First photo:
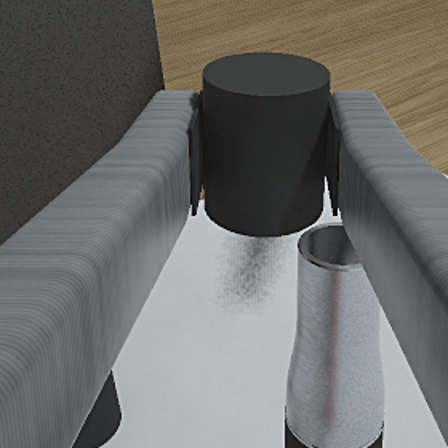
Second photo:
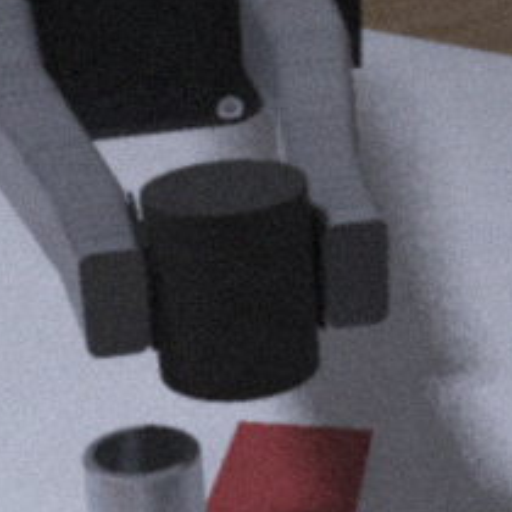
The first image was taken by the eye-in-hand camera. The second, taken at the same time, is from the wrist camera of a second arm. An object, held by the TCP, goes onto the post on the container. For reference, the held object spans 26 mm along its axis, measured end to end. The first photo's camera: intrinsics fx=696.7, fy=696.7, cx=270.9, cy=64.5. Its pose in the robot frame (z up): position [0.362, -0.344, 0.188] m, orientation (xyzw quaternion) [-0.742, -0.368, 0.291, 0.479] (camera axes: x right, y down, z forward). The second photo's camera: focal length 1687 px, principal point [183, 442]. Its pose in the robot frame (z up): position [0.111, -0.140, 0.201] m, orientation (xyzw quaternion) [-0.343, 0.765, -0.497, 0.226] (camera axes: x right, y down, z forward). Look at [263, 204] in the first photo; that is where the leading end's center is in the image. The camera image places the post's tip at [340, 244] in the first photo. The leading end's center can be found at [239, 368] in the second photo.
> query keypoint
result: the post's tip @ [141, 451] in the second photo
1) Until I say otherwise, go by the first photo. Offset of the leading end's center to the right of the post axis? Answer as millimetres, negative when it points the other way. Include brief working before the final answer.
Leading end at [263, 204], post at [340, 244]
Gap along the axis ≈ 9.7 mm
Pushed straight on, it lands at [263, 250]
Its miss has a component of 76.9 px to the left
Scale that way ≈ 5.26 px/mm
Offset = 76.9 / 5.26 = 14.6 mm
Answer: -14.6

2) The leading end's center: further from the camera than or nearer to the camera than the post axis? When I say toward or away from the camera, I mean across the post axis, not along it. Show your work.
The first photo: leading end at [263, 204], post at [340, 244]
The second photo: leading end at [239, 368], post at [141, 451]
Let g be the gap along the axis, d the offset away from the first photo's camera, and s the offset to the right in the first photo
s ≈ -14.6 mm
In the first photo it looks 6.1 mm out along the axis: 0.84 g + 0.54 d + 0.03 s = 6.1
In the second photo it looks 9.9 mm out along the axis: 0.89 g - 0.46 d = 9.9
Solving: g = 9.6 mm, d = -2.9 mm
Answer: Nearer

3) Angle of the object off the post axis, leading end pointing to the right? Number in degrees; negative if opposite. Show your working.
Leading end at [263, 204]
20 mm back along its center line: [265, 104]
If it were straight, that would be at [263, 104]
The difference has a component of 2.5 px to the right
At about 5.7 px/mm, that's 2.5 / 5.7 = 0.4 mm
Its rear end leans asin(0.4 / 20) = 1° that way, so its leading end points to the left
Answer: -1

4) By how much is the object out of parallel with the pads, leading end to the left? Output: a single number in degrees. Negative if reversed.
+1
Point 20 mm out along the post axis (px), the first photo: [344, 149]
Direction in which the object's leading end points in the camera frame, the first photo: [-0.02, 0.94, 0.33]
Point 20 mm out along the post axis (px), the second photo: [127, 317]
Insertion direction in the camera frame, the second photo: [0.08, 0.88, 0.46]
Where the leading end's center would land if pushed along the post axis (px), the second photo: [244, 430]
